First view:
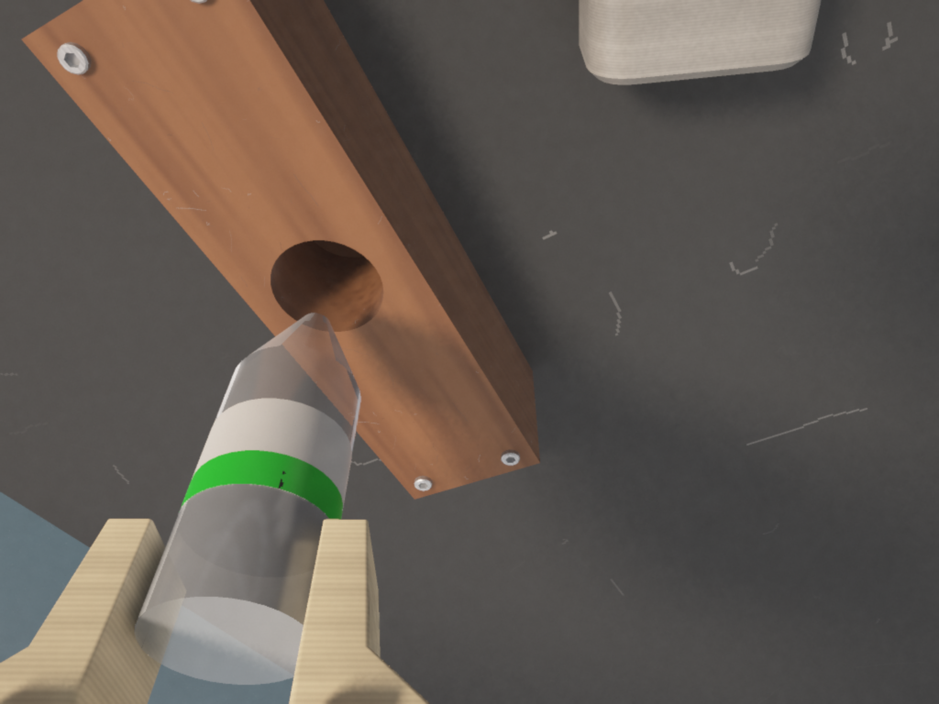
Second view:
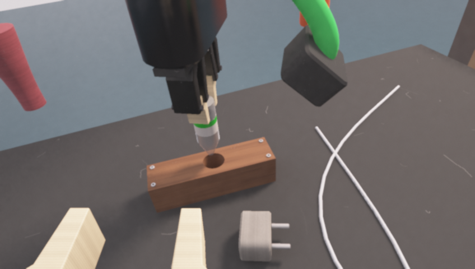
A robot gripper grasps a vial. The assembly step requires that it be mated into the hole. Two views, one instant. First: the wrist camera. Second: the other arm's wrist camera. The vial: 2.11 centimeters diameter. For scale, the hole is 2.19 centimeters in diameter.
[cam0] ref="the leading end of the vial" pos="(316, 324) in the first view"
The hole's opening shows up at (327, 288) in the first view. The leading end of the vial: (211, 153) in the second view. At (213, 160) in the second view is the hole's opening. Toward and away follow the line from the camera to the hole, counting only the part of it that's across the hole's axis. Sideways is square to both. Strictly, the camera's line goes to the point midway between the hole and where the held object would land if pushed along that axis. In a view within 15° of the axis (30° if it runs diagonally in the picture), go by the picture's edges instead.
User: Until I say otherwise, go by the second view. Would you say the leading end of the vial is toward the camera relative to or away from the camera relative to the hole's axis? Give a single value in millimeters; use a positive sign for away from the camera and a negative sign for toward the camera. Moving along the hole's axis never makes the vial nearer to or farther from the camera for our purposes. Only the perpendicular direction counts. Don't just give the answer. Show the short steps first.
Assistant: The second view: leading end at (211, 153), hole at (213, 160)
The first view: leading end at (316, 324), hole at (327, 288)
Let g be the gap along the axis, d the offset away from the second view's camera, and s the offset to the right in the second view
s ≈ -1.3 mm
In the second view it looks 7.4 mm out along the axis: 0.72 g + 0.69 d = 7.4
In the first view it looks -0.1 mm across the axis (right is positive): -0.74 d - 0.67 s = -0.1
Solving: g = 9.0 mm, d = 1.3 mm
=> 1.3
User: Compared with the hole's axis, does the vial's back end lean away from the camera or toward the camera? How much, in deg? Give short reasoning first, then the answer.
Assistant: Leading end at (211, 153)
30 mm back along its center line: (206, 129)
If it were straight, that would be at (206, 129)
The difference has a component of 0.4 px toward the camera
At about 0.67 px/mm, that's 0.4 / 0.67 = 0.6 mm
Its back end leans asin(0.6 / 30) = 1° that way, so its leading end points away from the camera
=> 1° toward
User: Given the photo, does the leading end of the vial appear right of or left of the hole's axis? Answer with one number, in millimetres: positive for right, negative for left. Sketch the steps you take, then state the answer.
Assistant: Leading end at (211, 153), hole at (213, 160)
Gap along the axis ≈ 9.0 mm
Pushed straight in, it lands at (212, 160)
Its miss has a component of 1.3 px left
Scale that way ≈ 1.01 px/mm
Offset = 1.3 / 1.01 = 1.3 mm
=> -1.3
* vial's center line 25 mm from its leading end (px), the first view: (289, 421)
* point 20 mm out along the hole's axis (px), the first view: (307, 356)
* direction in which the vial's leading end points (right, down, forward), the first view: [0.00, -0.64, 0.76]
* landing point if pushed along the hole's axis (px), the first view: (324, 295)
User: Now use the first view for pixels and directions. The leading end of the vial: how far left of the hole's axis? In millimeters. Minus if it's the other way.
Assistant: 0.1
